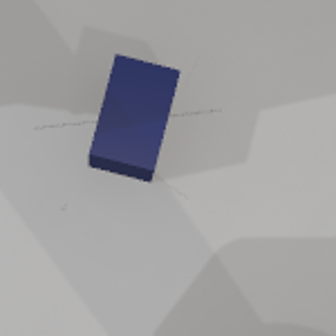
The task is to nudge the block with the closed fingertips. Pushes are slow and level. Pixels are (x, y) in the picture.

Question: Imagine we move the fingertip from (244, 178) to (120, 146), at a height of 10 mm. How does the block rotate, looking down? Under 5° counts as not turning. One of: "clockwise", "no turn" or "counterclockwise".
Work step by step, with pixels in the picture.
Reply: In the picture, it goes mostly left.
The center of mass is at (133, 119).
The push's line passes below the center of mass.
Pushing left, below the center of mass, turns it clockwise.
Answer: clockwise
